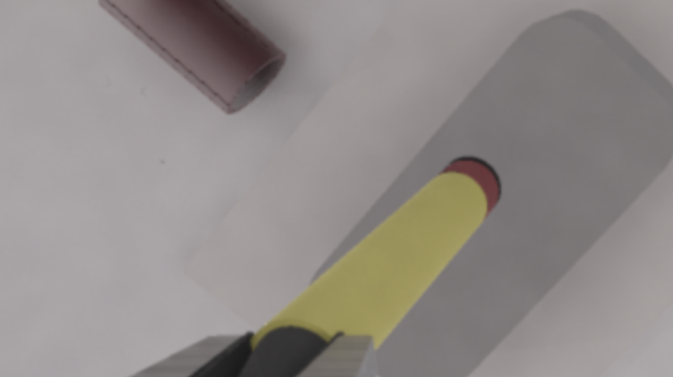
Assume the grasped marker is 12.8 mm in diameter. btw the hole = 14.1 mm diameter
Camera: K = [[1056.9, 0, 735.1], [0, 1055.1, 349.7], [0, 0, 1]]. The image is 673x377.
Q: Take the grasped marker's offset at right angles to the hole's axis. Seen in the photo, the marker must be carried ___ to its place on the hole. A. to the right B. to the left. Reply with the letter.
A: B

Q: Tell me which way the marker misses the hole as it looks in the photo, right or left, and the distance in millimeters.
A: Right, 4.0 millimeters

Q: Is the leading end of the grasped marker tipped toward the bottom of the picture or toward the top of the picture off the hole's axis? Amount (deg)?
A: Up, 1°

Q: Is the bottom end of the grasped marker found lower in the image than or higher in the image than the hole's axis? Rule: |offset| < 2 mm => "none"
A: Higher

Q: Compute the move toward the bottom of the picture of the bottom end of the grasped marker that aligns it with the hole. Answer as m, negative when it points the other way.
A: 0.0031
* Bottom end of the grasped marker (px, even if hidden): (469, 189)
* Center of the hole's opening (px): (470, 186)
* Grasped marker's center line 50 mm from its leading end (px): (401, 258)
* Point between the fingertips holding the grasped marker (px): (298, 348)
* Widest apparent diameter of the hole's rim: 64 px
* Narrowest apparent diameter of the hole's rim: 58 px
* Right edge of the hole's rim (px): (501, 186)
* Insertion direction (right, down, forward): [0.00, -0.36, 0.93]
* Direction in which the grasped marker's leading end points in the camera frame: [0.00, -0.38, 0.93]
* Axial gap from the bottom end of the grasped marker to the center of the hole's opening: 0.0170 m
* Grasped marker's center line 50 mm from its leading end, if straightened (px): (400, 251)
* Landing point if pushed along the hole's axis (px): (486, 173)
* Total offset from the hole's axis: 0.0051 m
